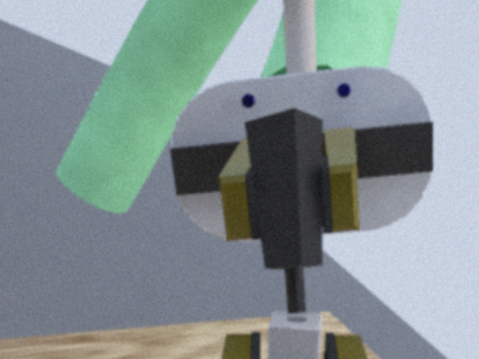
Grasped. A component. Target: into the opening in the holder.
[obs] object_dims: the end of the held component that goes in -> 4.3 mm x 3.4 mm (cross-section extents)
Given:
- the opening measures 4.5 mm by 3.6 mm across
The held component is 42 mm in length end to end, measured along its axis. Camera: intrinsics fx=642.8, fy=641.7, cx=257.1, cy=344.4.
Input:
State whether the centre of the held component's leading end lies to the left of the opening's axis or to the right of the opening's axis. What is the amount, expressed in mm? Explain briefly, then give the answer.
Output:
Leading end at [296, 313], opening at [296, 319]
Gap along the axis ≈ 0.8 mm
Pushed straight in, it lands at [296, 316]
Its miss has a component of 0.6 px right
Scale that way ≈ 4.51 px/mm
Offset = 0.6 / 4.51 = 0.1 mm
Answer: 0.1 mm right

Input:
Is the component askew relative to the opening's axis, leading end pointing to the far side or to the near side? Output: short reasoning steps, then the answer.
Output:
If it were straight, the component would be seen about 73° from end-on
It's seen about 90° from end-on
Its rear end leans 90 - 73 = 17° to the far side, so its leading end points to the near side
Answer: near side

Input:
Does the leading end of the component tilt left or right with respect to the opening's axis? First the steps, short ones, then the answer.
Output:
Leading end at [296, 313]
30 mm back along its center line: [287, 177]
If it were straight, that would be at [303, 174]
The difference has a component of 16.0 px left
At about 4.68 px/mm, that's 16.0 / 4.68 = 3.4 mm
Its rear end leans asin(3.4 / 30) = 7° that way, so its leading end points right
Answer: right

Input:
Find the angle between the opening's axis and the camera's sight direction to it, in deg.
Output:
72

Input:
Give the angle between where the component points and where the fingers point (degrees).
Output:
72

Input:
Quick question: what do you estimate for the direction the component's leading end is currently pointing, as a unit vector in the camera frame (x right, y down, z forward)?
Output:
[0.07, 1.00, 0.05]

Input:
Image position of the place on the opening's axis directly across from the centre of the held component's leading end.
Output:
[296, 315]
